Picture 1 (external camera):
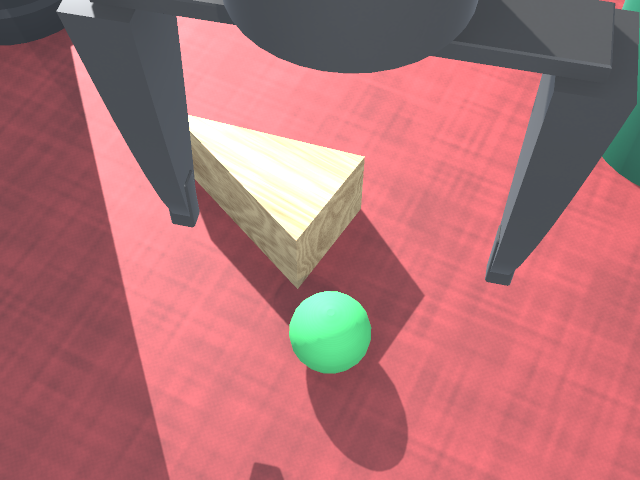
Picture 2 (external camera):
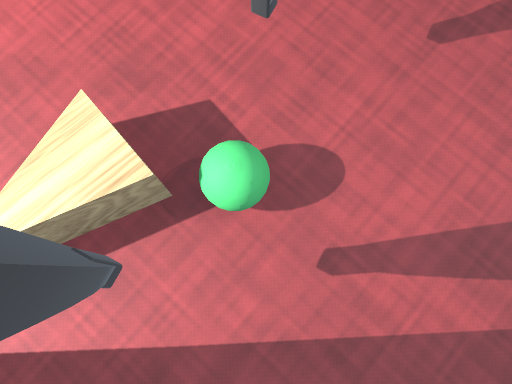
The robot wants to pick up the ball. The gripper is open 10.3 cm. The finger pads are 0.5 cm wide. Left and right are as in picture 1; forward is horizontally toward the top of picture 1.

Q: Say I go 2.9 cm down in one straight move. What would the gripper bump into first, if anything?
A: Nothing
